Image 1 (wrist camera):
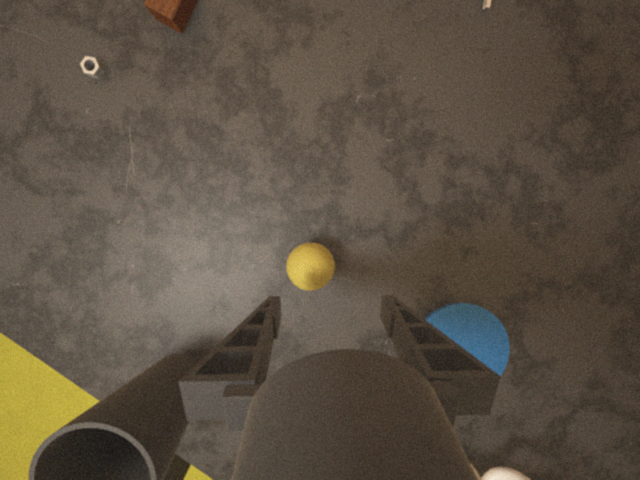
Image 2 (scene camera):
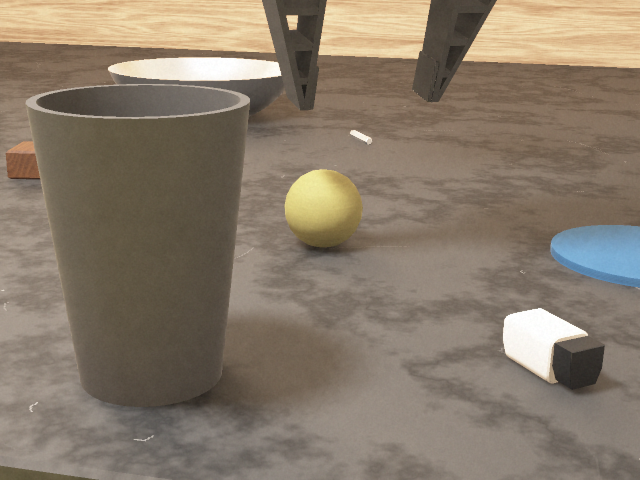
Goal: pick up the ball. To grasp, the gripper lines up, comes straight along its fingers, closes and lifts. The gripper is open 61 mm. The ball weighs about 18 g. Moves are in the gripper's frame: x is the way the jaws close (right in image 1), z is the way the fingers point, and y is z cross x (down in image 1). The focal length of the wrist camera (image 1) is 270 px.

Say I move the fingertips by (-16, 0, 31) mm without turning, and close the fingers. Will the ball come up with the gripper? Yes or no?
No

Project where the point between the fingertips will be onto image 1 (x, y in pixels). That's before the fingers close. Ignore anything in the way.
(306, 281)

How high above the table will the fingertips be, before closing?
45 mm
